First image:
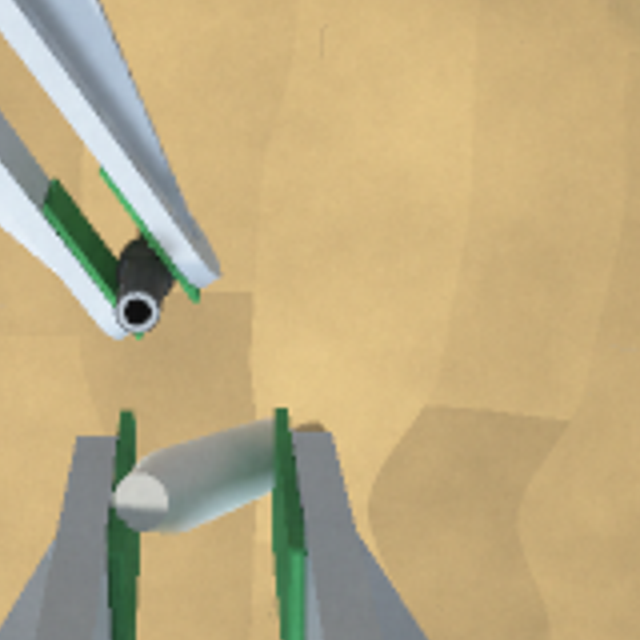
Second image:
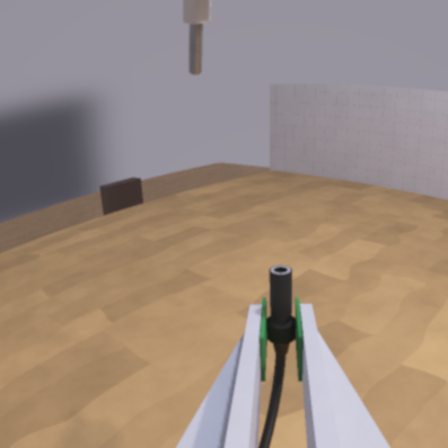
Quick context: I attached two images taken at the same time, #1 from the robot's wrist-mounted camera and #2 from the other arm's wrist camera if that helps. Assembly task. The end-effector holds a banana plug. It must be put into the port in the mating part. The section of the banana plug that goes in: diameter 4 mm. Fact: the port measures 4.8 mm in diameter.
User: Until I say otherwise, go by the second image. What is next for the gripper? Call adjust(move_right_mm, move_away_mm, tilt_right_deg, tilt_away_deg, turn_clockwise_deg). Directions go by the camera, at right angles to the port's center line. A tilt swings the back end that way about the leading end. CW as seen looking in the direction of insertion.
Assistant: adjust(25.0, -11.4, -4, 25, 0)
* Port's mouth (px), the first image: [137, 312]
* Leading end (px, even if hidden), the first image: [314, 437]
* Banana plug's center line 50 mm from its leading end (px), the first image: [159, 495]
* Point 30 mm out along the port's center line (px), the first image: [122, 380]
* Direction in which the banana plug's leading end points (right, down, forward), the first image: [0.35, -0.15, 0.92]
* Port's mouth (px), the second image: [280, 269]
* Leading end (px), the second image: [195, 73]
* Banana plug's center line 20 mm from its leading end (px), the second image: [196, 14]
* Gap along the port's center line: 64.9 mm
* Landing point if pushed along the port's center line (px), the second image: [207, 260]
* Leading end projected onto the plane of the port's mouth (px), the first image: [299, 274]
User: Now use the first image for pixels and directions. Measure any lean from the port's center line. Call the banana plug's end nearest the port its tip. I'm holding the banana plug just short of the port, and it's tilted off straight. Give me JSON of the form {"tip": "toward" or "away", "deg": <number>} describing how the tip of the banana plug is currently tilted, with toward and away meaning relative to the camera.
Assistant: {"tip": "away", "deg": 16}
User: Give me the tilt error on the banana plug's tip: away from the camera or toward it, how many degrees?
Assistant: Away from the camera, 16°
